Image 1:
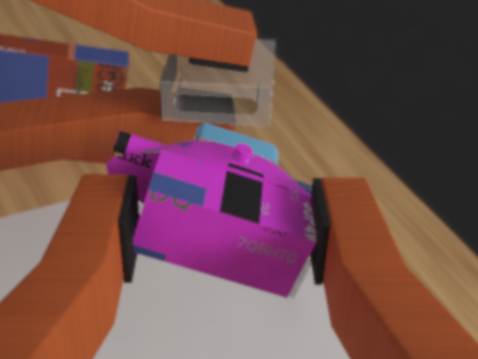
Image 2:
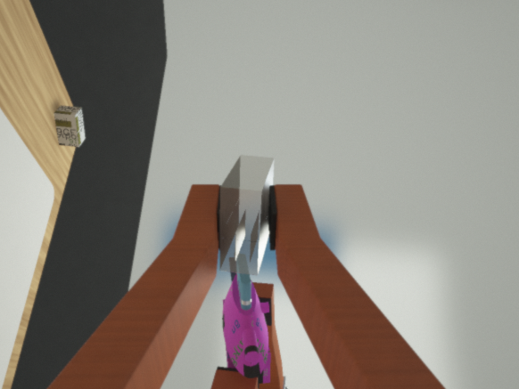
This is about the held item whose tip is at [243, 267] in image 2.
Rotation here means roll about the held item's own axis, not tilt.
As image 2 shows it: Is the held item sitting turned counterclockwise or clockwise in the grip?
counterclockwise

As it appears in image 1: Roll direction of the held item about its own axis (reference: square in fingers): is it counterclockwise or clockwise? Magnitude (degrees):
17 deg clockwise

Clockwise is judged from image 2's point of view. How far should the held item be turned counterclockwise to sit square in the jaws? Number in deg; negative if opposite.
-17

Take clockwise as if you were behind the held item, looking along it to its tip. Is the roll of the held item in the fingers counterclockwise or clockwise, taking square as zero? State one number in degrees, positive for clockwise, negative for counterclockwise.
17
